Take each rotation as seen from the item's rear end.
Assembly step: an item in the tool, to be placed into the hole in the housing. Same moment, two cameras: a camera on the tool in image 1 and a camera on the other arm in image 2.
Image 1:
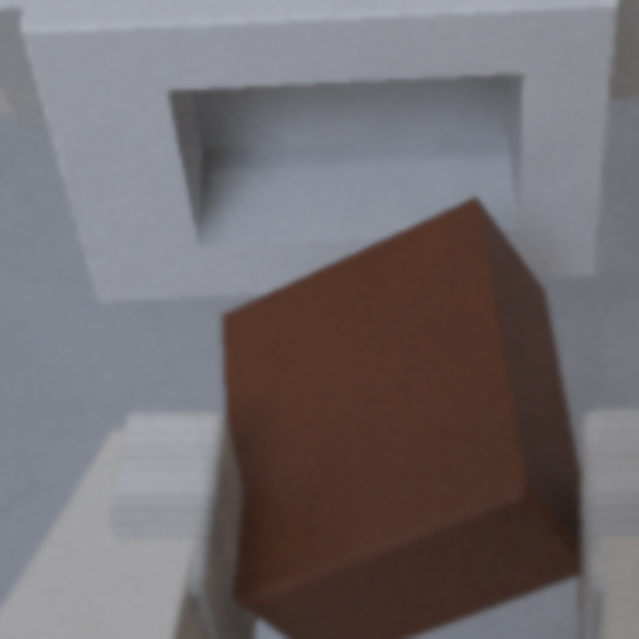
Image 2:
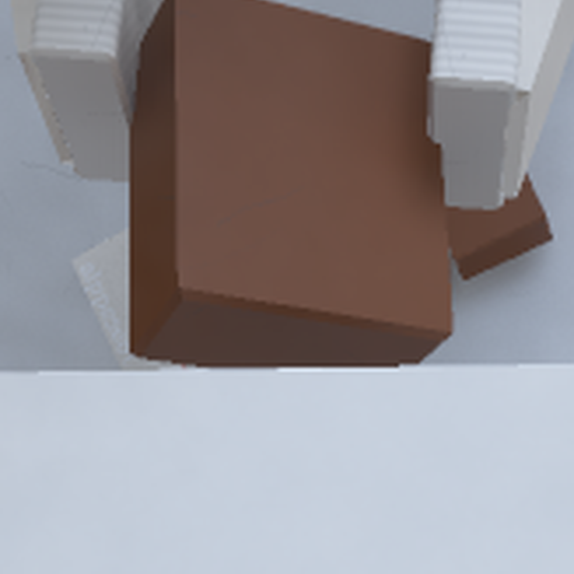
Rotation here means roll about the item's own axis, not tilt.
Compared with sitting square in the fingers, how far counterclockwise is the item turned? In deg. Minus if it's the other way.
26
